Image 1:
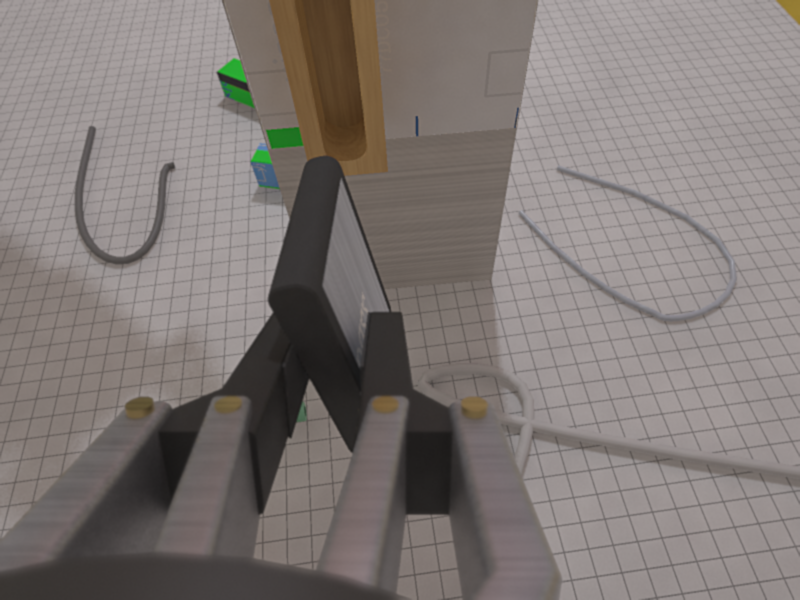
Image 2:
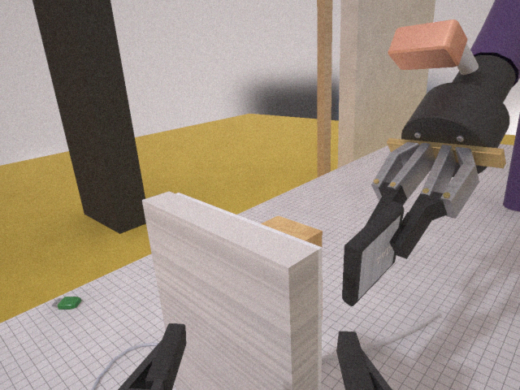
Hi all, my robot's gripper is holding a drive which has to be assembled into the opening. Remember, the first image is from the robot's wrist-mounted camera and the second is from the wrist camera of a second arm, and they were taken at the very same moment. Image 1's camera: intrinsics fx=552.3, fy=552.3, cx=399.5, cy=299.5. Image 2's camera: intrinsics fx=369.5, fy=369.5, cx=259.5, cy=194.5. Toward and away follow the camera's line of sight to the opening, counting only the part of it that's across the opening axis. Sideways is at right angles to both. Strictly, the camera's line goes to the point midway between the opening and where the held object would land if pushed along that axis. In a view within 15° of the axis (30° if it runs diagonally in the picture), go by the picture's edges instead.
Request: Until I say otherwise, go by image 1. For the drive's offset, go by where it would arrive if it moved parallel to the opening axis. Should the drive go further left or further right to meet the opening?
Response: left
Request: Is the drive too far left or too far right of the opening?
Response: right
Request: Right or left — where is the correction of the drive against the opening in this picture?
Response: Left
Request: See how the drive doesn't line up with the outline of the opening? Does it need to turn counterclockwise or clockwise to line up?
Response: clockwise
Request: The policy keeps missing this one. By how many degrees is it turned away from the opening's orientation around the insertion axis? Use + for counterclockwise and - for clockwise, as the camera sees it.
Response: 11°
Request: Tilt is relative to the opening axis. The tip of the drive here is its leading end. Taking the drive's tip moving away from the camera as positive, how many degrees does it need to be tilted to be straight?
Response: -14°
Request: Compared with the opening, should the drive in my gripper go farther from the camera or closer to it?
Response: It should go closer to the camera.
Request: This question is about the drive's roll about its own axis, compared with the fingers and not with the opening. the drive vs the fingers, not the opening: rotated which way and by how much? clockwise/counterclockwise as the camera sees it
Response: counterclockwise, 14°
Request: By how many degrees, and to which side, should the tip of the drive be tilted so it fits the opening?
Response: 6° to the left
